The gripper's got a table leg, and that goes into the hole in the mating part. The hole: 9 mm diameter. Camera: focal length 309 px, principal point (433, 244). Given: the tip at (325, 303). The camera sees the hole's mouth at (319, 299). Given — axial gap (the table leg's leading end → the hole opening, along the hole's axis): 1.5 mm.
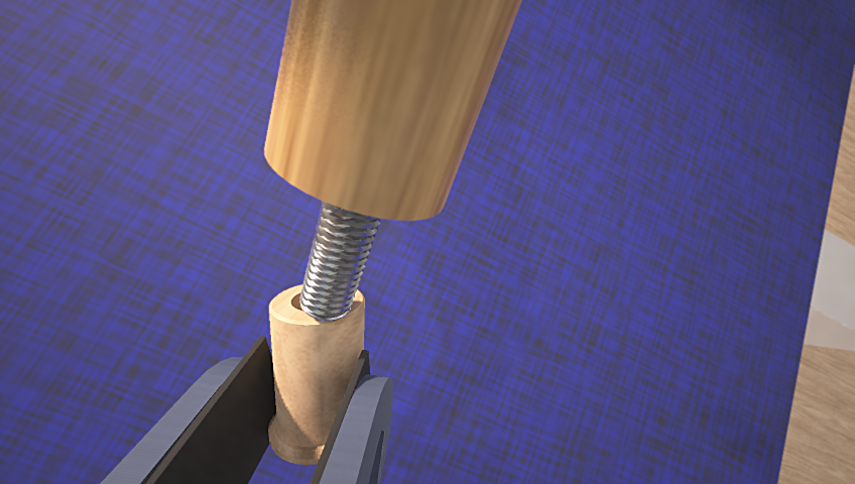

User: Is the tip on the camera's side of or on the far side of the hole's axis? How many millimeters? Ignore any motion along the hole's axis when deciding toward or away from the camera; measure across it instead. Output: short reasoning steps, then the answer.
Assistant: Tip at (325, 303), hole at (319, 299)
Gap along the axis ≈ 1.5 mm
Pushed straight in, it lands at (325, 311)
Its miss has a component of 13.2 px towards the camera
Scale that way ≈ 2.78 px/mm
Offset = 13.2 / 2.78 = 4.7 mm
So: camera's side, 4.7 mm

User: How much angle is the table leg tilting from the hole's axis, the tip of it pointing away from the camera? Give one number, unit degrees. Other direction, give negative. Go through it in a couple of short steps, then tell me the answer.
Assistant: If it were straight, the table leg would be seen about 63° from end-on
It's seen about 45° from end-on
Its back end leans 63 - 45 = 18° towards the camera, so its tip points away from the camera
So: 18

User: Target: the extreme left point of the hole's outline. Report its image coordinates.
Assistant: (290, 301)

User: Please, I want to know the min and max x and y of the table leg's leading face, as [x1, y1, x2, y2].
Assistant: [300, 286, 350, 321]

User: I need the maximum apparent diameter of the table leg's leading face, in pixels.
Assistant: 50 px

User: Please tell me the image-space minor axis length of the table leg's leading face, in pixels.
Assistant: 35 px

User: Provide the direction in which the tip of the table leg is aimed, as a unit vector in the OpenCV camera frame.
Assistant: [-0.37, 0.80, 0.48]

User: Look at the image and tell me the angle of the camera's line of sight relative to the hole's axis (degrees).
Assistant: 64 deg

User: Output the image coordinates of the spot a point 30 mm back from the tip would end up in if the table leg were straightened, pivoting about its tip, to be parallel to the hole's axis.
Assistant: (322, 98)

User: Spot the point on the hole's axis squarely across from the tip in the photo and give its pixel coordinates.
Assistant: (319, 291)
